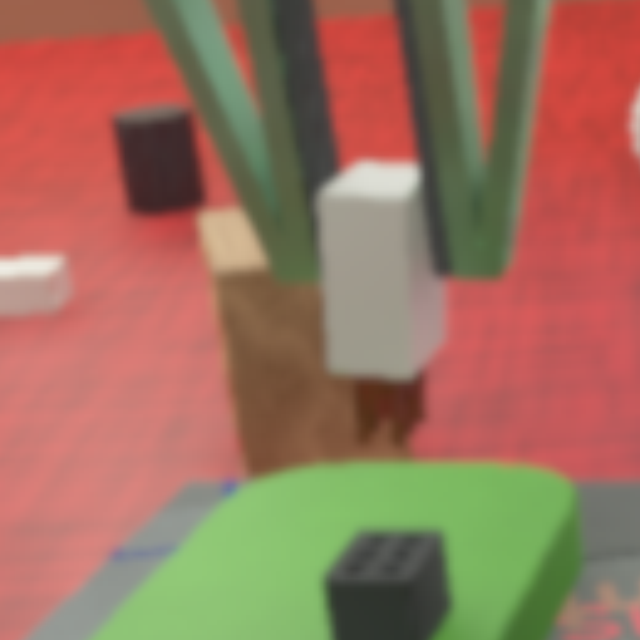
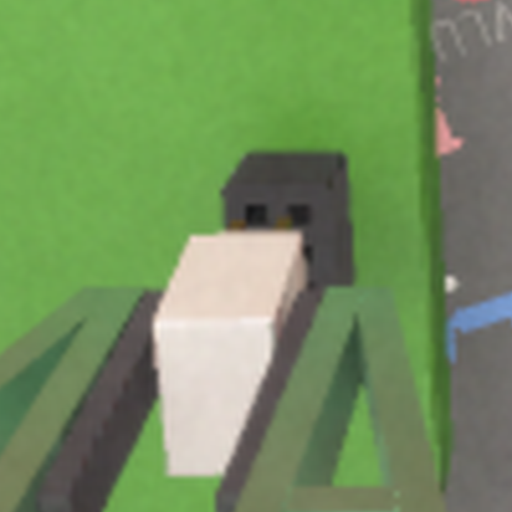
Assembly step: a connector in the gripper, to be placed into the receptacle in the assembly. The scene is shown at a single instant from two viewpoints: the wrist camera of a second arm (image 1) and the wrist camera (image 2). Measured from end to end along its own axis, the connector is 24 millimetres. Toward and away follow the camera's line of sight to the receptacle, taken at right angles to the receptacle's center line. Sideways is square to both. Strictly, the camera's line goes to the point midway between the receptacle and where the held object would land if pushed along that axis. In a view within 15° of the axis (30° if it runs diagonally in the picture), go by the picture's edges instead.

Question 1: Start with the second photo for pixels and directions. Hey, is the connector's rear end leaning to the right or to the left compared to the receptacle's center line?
right
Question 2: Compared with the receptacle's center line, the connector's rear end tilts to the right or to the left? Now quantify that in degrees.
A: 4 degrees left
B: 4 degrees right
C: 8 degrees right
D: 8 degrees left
B
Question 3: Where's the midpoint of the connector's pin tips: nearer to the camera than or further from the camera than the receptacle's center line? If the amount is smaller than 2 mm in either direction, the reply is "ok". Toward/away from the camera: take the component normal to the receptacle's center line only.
nearer
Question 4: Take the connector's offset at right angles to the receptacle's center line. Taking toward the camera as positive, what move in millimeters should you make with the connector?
-4 mm
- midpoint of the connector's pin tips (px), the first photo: (392, 432)
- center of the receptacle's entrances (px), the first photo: (383, 553)
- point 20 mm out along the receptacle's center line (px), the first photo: (356, 355)
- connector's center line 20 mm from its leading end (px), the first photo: (382, 226)
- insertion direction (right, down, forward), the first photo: [0.07, 0.90, 0.43]
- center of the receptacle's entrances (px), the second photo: (280, 255)
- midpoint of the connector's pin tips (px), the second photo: (265, 267)
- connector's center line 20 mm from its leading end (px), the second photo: (228, 373)
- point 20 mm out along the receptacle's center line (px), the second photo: (226, 352)
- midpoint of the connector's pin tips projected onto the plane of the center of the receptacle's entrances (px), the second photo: (293, 217)
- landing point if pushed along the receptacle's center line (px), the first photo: (406, 539)
